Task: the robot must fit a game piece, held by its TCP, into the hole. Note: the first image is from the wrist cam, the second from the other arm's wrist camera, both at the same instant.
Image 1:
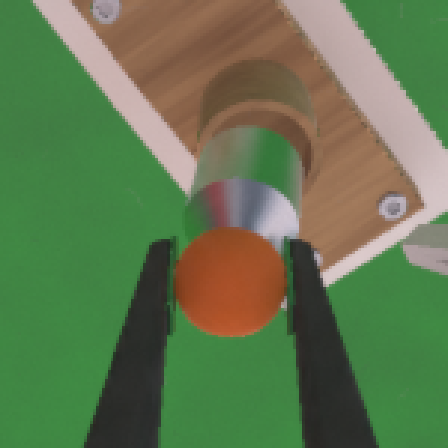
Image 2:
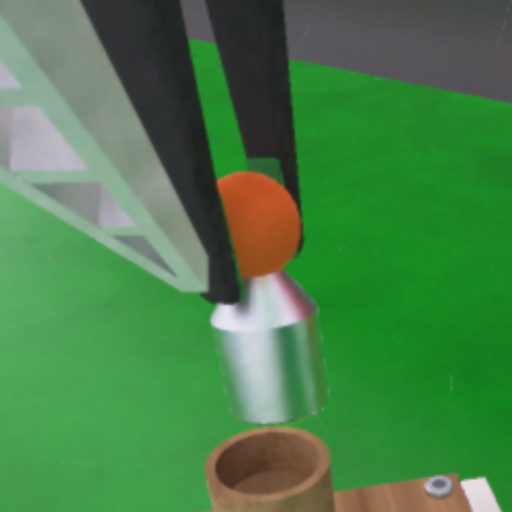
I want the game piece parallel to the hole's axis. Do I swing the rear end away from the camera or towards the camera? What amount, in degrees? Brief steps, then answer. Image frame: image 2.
Leading end at (280, 403)
30 mm back along its center line: (250, 231)
If it were straight, that would be at (256, 239)
The difference has a component of 11.2 px away from the camera
At about 2.38 px/mm, that's 11.2 / 2.38 = 4.7 mm
Its rear end leans asin(4.7 / 30) = 9° that way, so its leading end points towards the camera
Answer: 9 degrees towards
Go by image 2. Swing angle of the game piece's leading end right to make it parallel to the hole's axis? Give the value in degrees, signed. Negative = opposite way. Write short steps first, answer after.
Leading end at (280, 403)
30 mm back along its center line: (250, 231)
If it were straight, that would be at (256, 239)
The difference has a component of 4.9 px left
At about 6.41 px/mm, that's 4.9 / 6.41 = 0.8 mm
Its rear end leans asin(0.8 / 30) = 2° that way, so its leading end points right
Answer: -2
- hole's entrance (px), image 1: (259, 157)
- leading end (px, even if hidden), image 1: (250, 170)
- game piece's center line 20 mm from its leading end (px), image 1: (238, 238)
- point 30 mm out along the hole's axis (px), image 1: (264, 237)
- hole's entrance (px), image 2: (267, 461)
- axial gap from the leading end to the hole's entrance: 12.5 mm
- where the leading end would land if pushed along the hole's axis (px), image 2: (288, 460)
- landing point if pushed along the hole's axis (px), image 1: (249, 141)
